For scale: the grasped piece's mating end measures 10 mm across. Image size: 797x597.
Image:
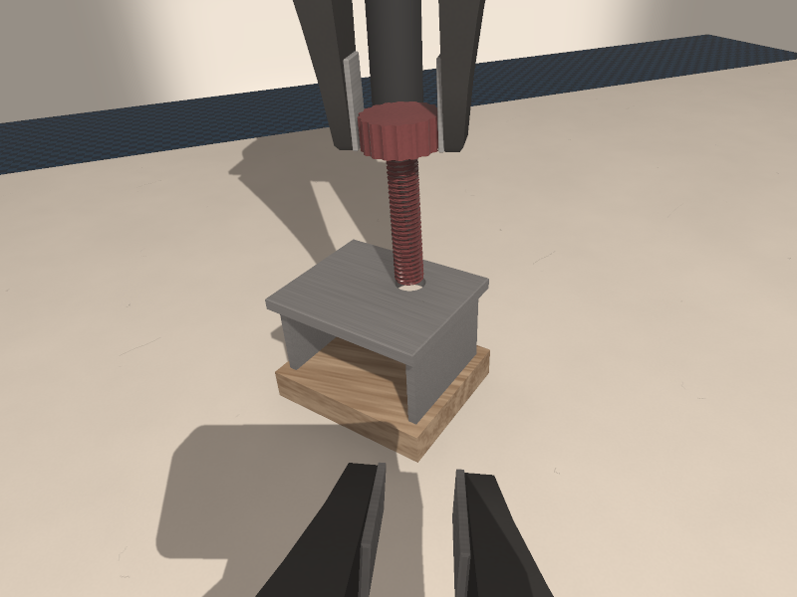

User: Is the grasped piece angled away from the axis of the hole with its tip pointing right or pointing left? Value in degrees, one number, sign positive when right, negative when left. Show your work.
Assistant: Tip at (409, 278)
50 mm back along its center line: (400, 131)
If it were straight, that would be at (403, 131)
The difference has a component of 3.1 px left
At about 3.45 px/mm, that's 3.1 / 3.45 = 0.9 mm
Its back end leans asin(0.9 / 50) = 1° that way, so its tip points right
Final answer: 1

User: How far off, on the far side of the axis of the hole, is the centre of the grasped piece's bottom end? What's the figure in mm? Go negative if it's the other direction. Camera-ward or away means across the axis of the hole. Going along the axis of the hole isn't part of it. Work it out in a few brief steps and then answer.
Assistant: Tip at (409, 278), hole at (410, 282)
Gap along the axis ≈ 2.6 mm
Pushed straight in, it lands at (409, 284)
Its miss has a component of 2.3 px towards the camera
Scale that way ≈ 1.57 px/mm
Offset = 2.3 / 1.57 = 1.5 mm
Final answer: -1.5
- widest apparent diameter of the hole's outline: 31 px
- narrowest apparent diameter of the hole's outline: 17 px
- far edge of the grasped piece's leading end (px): (409, 270)
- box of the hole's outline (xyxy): [394, 274, 425, 290]
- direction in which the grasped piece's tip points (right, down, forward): [0.06, 0.83, 0.55]
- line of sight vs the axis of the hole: 58°
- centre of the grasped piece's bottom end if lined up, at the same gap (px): (410, 275)
